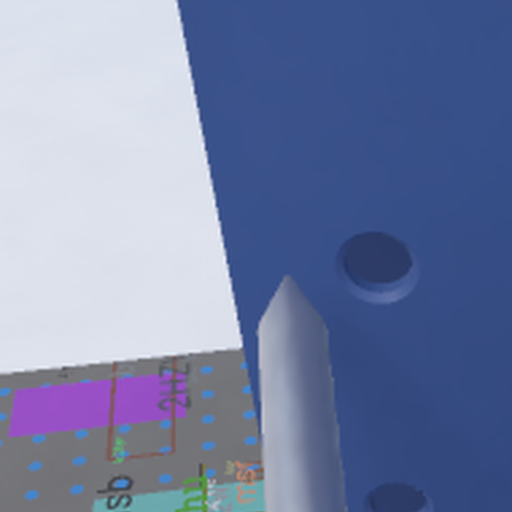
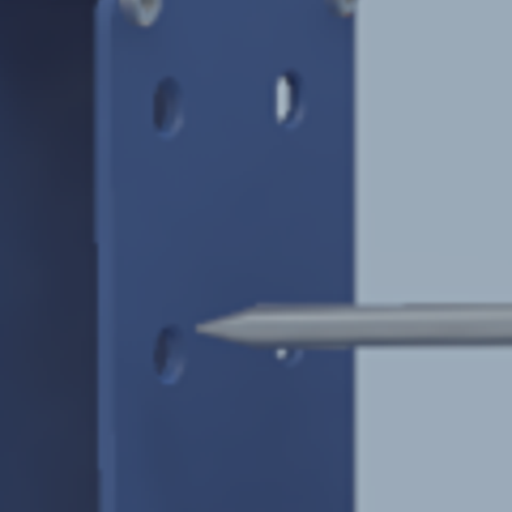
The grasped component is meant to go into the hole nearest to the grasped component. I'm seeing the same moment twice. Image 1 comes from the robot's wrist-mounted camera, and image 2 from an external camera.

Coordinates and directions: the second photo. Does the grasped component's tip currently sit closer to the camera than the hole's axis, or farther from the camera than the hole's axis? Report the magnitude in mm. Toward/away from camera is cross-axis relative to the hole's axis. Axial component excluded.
6.6 mm closer
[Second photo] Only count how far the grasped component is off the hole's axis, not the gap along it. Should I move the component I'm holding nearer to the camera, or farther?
I should move it farther.
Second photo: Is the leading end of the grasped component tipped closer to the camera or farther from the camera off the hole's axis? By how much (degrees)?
10° closer
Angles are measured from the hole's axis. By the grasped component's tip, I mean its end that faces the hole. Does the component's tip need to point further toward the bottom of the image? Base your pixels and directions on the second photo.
No
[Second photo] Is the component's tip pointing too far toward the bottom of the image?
Yes
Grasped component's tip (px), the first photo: (288, 279)
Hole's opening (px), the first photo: (377, 268)
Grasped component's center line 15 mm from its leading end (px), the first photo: (296, 387)
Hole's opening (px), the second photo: (170, 354)
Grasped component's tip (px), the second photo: (196, 328)
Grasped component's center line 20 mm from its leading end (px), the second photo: (352, 326)
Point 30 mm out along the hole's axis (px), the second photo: (382, 365)
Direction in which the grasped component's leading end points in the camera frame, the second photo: [-0.94, -0.04, 0.33]
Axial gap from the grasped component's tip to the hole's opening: 7.6 mm
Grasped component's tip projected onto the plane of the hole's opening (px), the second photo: (143, 326)
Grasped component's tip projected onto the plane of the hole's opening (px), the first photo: (300, 229)
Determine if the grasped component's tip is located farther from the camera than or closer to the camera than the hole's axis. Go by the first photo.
Closer
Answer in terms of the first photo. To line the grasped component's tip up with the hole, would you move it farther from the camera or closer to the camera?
Farther
